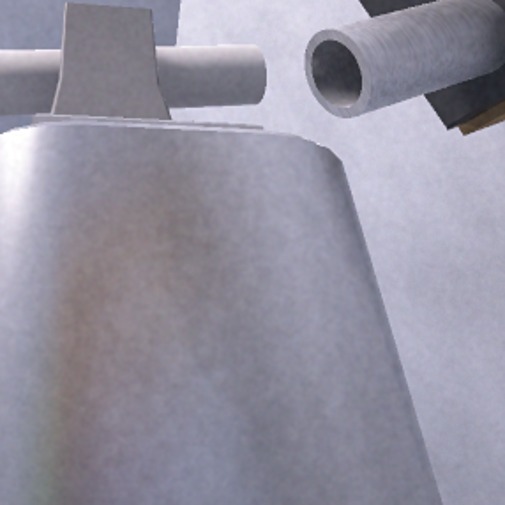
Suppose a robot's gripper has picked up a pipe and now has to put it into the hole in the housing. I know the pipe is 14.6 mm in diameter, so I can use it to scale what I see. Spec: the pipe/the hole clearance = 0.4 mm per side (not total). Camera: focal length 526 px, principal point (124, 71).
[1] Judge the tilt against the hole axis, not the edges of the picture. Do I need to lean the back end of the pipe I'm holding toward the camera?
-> Yes.
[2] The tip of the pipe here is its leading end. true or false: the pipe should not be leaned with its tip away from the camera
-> false
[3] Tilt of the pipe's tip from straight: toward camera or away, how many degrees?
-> Toward, 6.6°
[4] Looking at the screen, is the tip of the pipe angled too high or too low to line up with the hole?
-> Too low
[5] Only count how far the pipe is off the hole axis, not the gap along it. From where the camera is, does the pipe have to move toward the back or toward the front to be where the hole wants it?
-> front
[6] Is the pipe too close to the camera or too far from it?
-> Too far
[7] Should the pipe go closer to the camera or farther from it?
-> Closer
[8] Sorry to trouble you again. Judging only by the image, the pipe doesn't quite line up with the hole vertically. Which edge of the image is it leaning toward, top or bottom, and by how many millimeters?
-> Top, 4.9 mm
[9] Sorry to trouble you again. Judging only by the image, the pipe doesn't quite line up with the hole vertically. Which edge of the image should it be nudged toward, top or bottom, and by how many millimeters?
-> Bottom, 4.9 mm
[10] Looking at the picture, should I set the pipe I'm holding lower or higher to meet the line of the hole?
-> lower
